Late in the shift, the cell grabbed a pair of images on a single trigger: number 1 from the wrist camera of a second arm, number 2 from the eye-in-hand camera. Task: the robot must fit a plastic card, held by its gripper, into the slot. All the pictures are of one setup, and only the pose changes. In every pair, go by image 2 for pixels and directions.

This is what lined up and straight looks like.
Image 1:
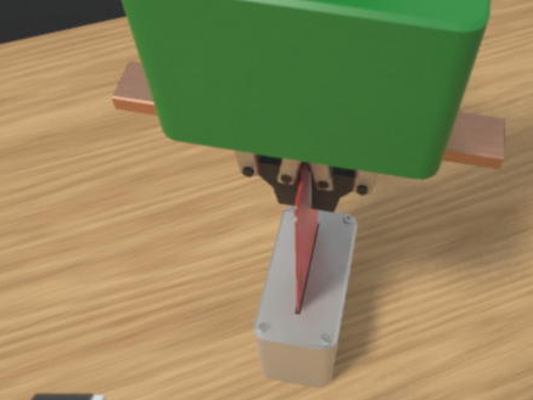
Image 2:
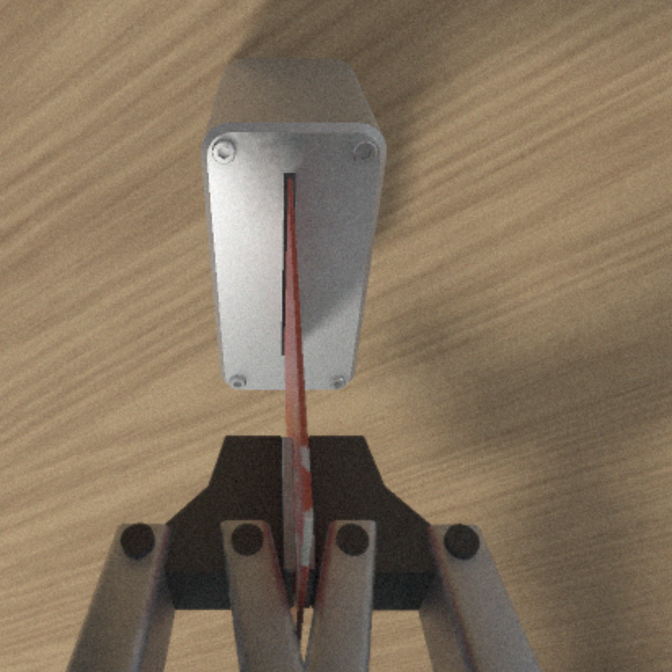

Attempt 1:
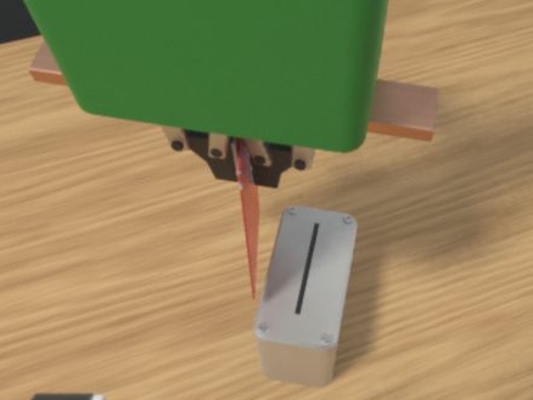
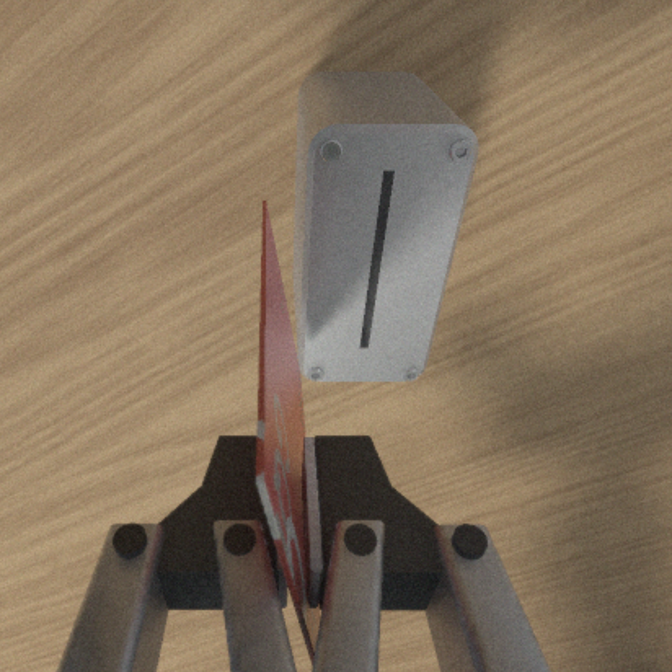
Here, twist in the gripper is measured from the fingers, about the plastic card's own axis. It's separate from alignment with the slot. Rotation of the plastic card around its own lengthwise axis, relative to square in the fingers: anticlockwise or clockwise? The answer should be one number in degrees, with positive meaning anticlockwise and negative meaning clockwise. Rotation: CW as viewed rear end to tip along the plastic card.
11
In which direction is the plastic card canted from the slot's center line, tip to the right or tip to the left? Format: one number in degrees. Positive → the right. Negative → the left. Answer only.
-1
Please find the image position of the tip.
(283, 296)
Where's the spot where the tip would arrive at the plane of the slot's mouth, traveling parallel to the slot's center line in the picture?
(283, 278)

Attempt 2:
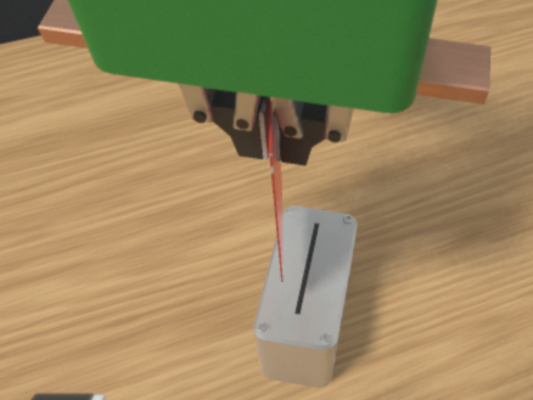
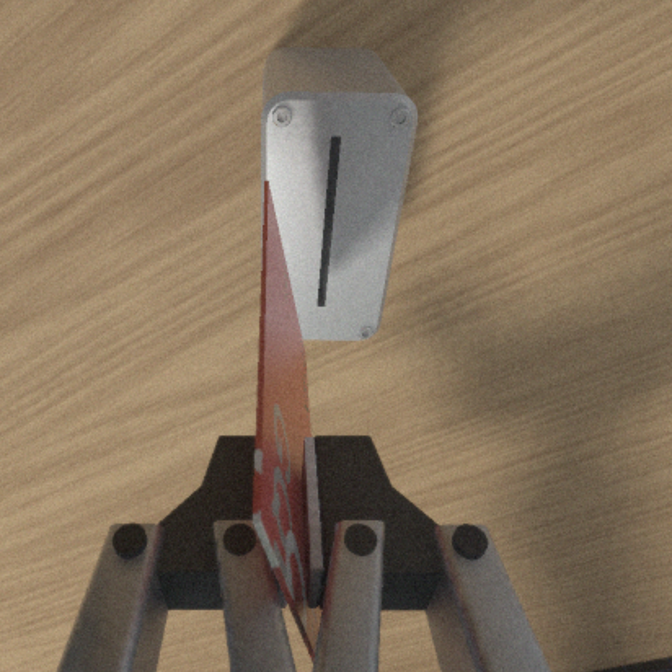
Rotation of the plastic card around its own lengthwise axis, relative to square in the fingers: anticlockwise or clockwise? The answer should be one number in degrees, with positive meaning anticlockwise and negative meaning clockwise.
11
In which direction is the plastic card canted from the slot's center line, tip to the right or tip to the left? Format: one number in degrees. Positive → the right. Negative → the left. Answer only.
0
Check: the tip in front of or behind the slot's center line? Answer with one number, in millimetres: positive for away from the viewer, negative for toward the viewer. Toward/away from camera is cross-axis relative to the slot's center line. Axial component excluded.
-2.5
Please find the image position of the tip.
(287, 277)
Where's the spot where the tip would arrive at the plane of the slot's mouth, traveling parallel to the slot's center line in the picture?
(285, 229)
